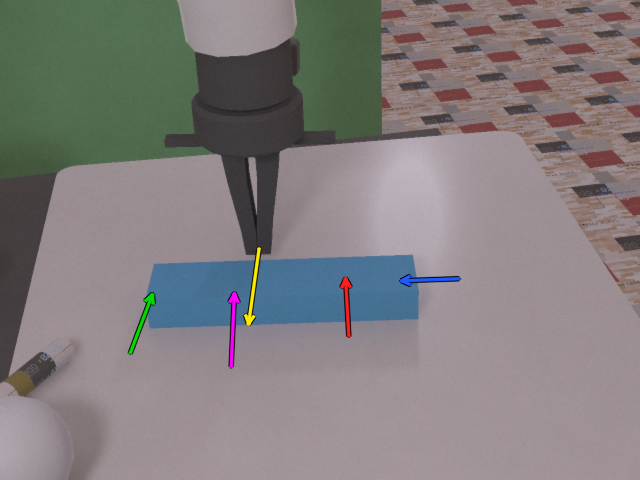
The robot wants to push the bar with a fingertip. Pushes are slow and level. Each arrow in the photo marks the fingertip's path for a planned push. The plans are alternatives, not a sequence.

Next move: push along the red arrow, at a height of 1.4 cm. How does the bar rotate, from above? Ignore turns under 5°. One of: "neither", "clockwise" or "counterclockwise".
counterclockwise

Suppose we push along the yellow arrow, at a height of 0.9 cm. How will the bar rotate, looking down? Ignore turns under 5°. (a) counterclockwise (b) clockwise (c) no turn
a
